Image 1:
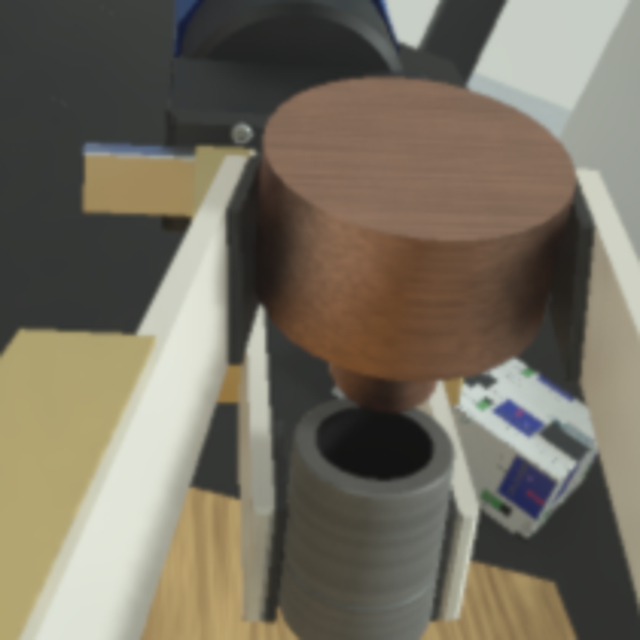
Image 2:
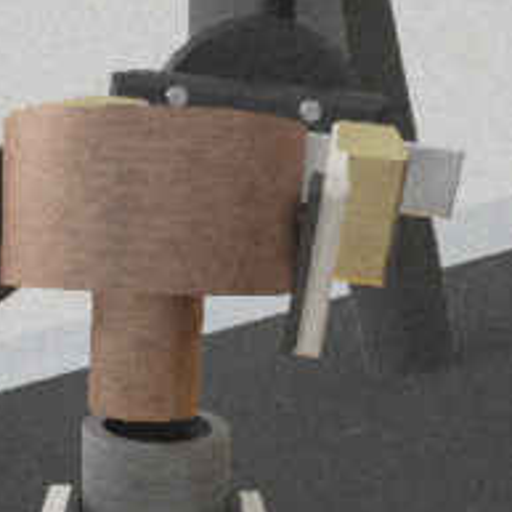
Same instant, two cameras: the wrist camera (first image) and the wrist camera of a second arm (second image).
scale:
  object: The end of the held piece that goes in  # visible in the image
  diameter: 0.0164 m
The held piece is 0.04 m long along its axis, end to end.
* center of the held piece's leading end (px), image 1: [384, 376]
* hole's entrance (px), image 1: [374, 441]
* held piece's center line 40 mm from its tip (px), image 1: [419, 150]
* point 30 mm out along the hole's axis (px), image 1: [397, 257]
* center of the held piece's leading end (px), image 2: [143, 411]
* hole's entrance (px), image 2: [157, 424]
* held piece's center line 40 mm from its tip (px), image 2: [154, 128]
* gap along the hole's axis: 5.1 mm
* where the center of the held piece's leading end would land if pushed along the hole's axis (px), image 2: [142, 444]
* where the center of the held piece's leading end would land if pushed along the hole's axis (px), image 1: [380, 404]

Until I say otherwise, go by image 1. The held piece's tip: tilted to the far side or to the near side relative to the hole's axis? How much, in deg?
far side, 8°

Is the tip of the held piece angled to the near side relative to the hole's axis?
no

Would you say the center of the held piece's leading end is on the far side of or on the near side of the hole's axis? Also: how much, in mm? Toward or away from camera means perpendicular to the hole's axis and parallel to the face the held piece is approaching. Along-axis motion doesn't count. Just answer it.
far side, 9.5 mm

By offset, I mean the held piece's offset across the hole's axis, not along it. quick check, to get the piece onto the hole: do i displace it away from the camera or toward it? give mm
toward the camera, 9.5 mm

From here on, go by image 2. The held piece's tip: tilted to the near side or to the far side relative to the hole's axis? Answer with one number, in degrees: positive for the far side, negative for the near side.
-9

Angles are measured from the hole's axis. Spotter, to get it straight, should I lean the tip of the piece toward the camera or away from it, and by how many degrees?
Away from the camera, 9°

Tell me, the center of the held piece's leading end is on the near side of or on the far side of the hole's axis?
near side

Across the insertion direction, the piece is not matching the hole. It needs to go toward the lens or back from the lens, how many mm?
Back from the lens, 9.3 mm.

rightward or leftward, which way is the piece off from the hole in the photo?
leftward
